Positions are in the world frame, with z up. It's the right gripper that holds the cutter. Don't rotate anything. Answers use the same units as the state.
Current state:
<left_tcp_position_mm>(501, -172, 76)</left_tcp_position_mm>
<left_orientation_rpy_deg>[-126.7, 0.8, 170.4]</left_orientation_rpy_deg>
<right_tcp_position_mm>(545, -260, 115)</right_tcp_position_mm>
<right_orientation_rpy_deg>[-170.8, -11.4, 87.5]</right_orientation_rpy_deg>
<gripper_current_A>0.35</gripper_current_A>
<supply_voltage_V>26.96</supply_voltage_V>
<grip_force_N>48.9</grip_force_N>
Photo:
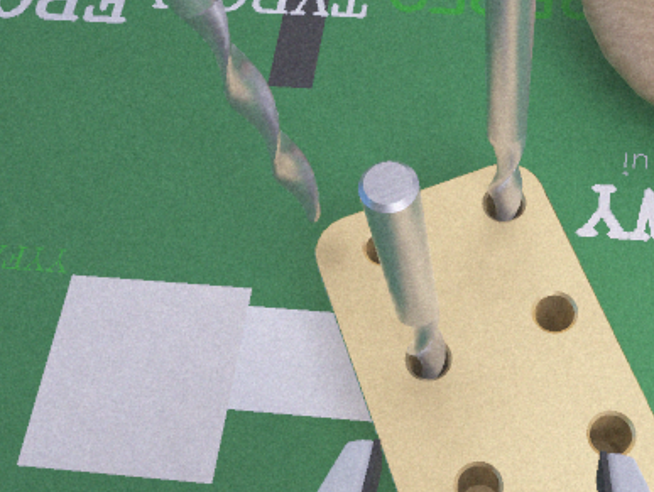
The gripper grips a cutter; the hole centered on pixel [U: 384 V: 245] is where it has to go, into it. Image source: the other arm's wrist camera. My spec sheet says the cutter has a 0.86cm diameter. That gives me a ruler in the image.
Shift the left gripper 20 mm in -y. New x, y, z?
(501, -192, 76)
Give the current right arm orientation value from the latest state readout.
[-170.8, -11.4, 87.5]
